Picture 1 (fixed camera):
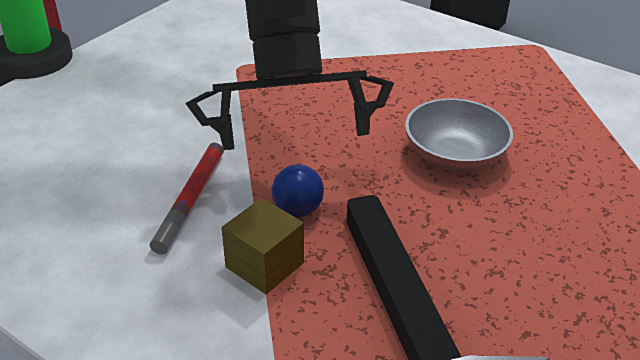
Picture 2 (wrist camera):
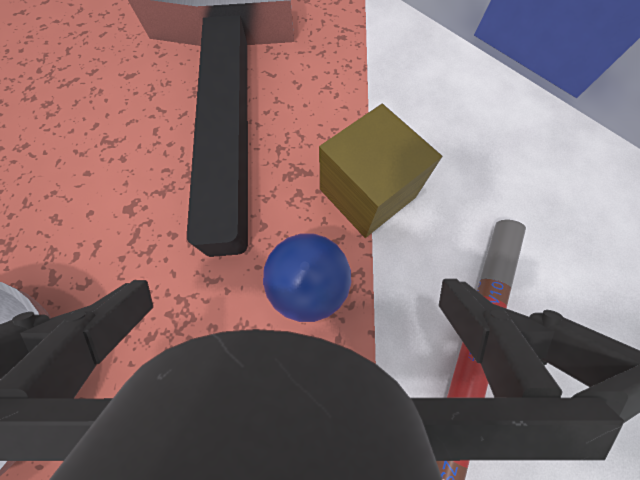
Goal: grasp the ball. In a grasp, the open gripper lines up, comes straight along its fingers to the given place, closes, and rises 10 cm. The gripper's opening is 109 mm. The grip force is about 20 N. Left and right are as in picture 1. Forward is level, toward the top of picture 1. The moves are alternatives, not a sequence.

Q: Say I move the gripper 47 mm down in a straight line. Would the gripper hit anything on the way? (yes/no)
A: no

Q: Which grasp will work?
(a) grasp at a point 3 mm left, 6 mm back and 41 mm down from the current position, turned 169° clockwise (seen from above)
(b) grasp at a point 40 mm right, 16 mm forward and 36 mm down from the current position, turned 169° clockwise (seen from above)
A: (a)

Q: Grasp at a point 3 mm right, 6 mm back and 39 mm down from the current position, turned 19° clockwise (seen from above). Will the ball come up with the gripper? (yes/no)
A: yes
